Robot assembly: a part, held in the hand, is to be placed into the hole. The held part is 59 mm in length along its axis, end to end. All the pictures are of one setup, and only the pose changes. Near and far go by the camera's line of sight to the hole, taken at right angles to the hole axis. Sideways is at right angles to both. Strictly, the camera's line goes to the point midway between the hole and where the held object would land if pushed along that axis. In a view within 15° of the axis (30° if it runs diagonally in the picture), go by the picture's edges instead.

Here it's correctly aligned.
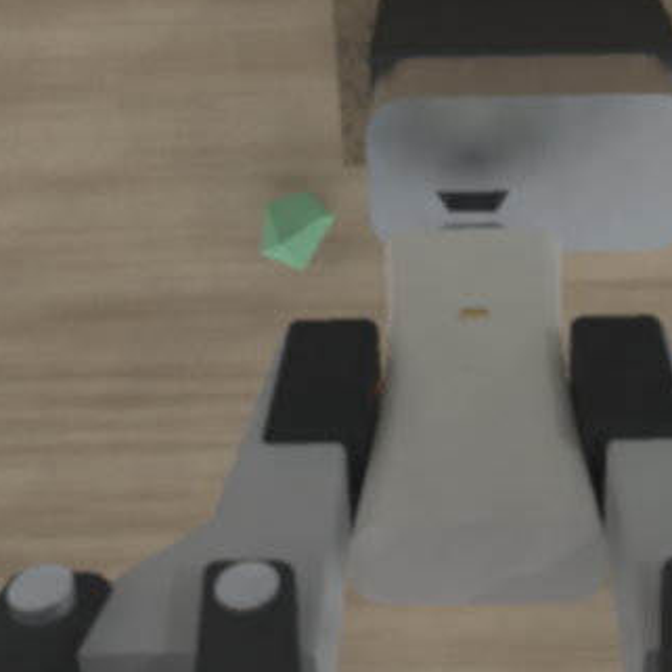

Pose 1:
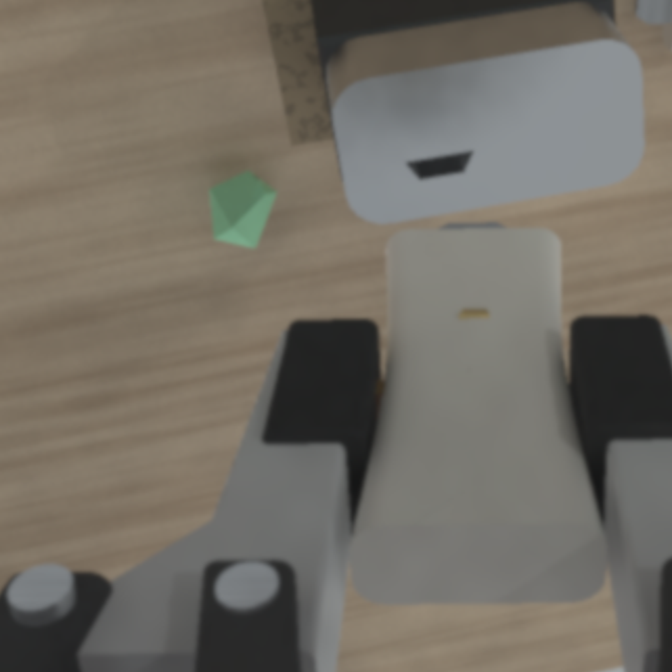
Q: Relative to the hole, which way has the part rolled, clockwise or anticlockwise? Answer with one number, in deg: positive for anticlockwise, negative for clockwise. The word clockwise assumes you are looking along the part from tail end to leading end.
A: -5
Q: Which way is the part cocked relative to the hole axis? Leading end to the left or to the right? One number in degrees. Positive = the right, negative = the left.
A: 8
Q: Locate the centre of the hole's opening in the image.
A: (440, 166)
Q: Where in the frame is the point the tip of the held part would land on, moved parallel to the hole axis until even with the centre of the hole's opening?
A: (452, 164)
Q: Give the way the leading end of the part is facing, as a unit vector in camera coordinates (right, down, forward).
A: [0.01, -0.44, 0.90]

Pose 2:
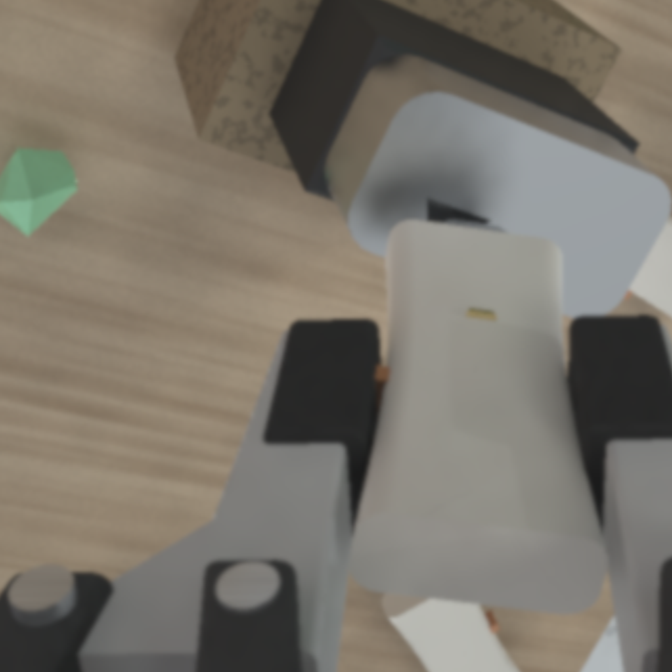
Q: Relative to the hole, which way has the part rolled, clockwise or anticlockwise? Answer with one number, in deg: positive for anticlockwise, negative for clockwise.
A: 19
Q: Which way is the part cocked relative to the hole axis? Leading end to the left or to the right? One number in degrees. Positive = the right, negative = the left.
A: 16
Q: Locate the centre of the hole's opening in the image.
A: (454, 219)
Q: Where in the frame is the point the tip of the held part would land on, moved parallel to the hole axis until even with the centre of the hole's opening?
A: (468, 222)
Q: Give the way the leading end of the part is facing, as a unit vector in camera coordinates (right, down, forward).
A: [0.01, -0.44, 0.90]

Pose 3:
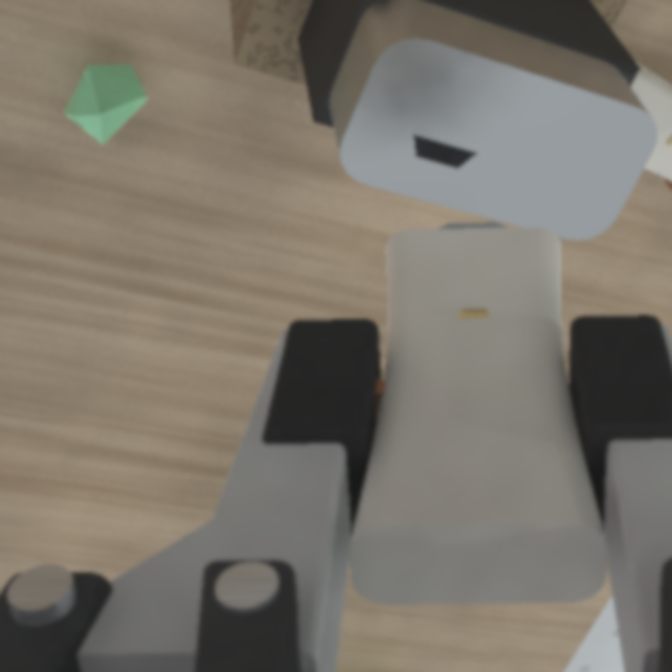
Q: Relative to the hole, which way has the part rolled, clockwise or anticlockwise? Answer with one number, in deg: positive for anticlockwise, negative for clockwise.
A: 24
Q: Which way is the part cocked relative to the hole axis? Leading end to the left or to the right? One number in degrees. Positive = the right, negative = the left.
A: 9
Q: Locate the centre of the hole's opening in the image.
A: (441, 153)
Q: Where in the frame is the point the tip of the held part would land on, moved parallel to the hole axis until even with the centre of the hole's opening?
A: (450, 167)
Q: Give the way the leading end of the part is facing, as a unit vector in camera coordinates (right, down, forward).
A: [0.01, -0.44, 0.90]

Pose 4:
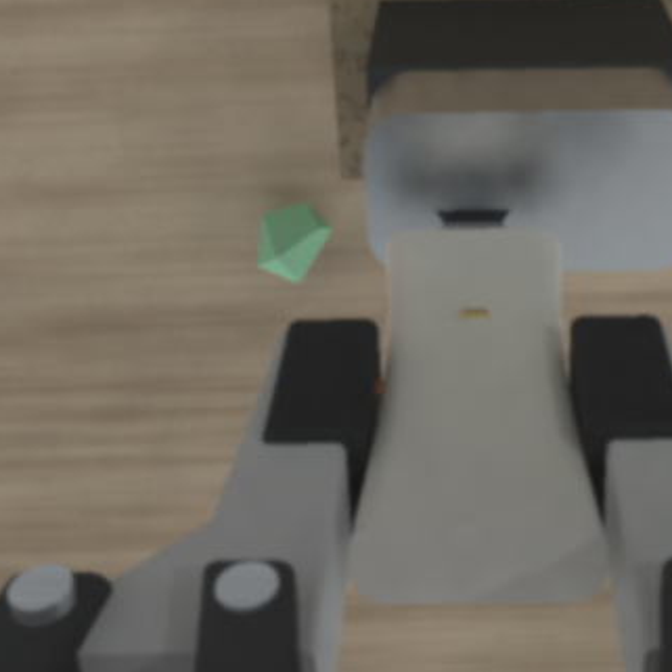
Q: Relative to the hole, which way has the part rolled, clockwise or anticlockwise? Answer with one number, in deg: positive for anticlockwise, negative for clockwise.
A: 0
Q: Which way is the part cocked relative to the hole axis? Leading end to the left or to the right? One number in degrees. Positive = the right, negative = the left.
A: 0
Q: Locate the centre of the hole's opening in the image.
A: (473, 220)
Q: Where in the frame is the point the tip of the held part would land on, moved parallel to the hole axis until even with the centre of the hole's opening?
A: (473, 221)
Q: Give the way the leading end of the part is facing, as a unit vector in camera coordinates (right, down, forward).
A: [0.01, -0.44, 0.90]

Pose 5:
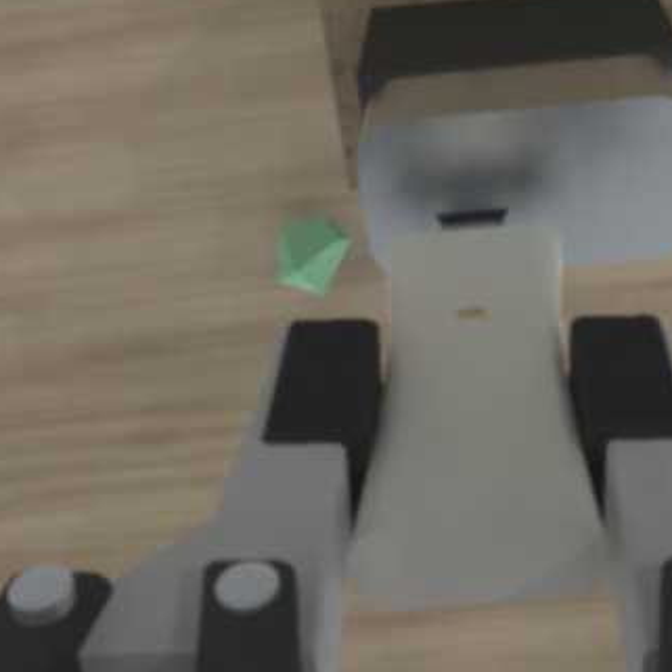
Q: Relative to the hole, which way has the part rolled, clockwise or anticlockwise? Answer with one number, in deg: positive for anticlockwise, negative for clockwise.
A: 0
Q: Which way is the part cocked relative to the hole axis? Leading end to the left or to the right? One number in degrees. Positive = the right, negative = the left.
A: 0
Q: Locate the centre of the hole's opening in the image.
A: (472, 222)
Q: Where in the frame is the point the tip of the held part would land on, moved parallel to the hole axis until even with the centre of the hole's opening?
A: (472, 222)
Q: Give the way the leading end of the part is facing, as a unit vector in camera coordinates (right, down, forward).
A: [0.01, -0.44, 0.90]

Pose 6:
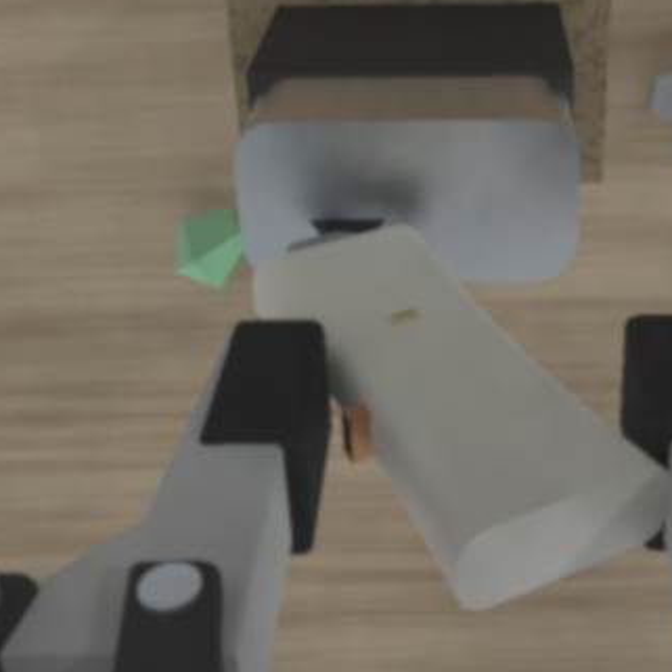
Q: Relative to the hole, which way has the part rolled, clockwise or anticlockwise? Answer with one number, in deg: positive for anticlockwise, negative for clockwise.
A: 0
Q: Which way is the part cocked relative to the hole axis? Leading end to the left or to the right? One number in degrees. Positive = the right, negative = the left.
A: -27
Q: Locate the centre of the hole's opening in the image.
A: (347, 230)
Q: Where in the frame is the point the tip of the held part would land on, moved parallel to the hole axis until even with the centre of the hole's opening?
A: (317, 228)
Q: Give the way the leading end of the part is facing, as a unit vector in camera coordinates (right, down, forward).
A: [-0.46, -0.39, 0.80]

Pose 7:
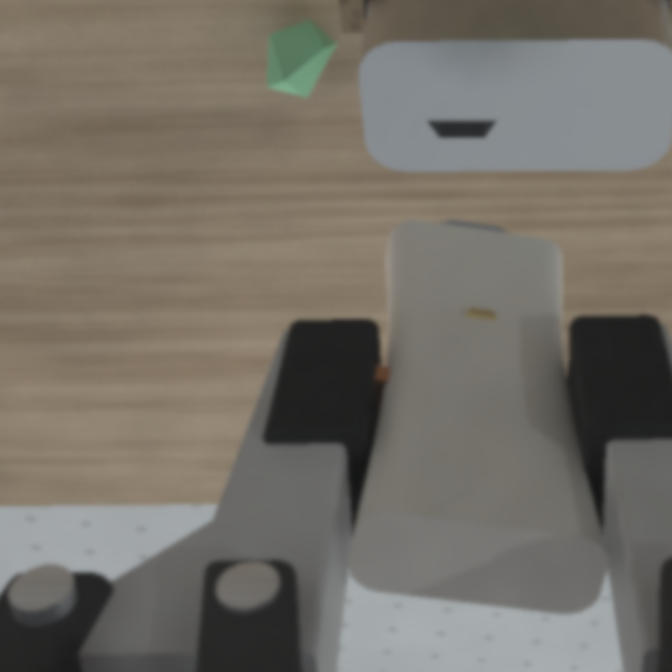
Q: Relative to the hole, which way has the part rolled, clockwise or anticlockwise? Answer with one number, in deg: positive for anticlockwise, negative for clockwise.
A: -10
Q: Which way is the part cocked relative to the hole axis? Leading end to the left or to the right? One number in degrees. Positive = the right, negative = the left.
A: -1
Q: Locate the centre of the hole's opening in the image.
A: (462, 129)
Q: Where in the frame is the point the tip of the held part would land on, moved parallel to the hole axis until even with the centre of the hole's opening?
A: (474, 129)
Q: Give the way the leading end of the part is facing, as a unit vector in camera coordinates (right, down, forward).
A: [0.01, -0.44, 0.90]
